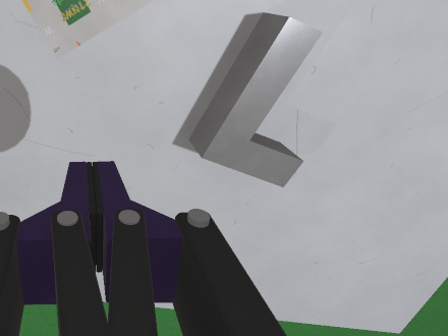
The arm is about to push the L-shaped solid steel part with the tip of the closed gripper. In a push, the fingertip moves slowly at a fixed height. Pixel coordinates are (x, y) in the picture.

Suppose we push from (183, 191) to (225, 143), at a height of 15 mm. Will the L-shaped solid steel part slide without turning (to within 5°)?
Yes.
